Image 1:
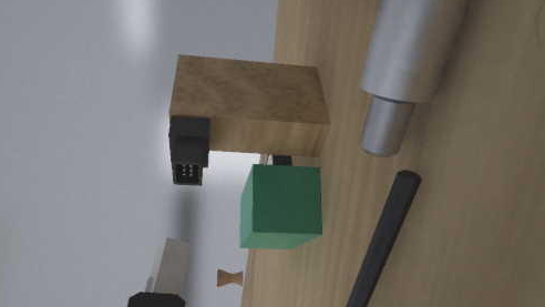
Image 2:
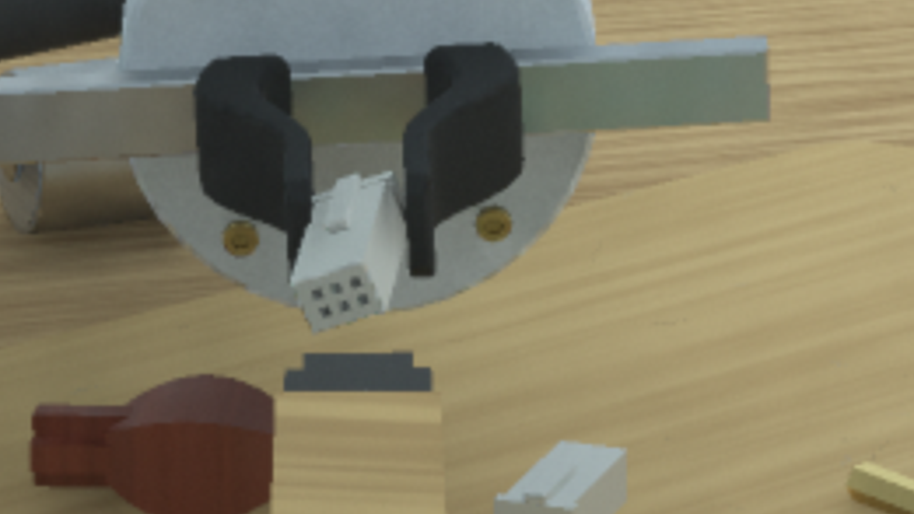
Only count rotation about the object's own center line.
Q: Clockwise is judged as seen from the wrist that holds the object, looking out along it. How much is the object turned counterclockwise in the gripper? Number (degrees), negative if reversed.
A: -19

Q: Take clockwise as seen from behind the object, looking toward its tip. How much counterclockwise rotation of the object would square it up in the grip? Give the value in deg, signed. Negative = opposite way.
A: 19

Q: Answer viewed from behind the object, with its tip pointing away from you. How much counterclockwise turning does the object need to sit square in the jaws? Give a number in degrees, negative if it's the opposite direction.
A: 19

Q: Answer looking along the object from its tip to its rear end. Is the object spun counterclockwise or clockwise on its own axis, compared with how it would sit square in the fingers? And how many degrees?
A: Counterclockwise, 19°
